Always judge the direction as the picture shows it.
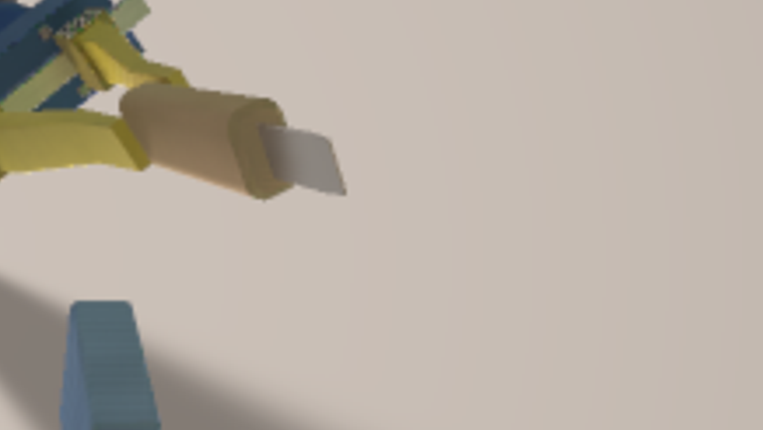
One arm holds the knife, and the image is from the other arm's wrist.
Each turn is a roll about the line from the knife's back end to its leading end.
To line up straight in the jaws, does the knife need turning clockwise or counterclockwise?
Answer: Counterclockwise

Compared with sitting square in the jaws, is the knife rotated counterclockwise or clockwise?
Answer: Clockwise
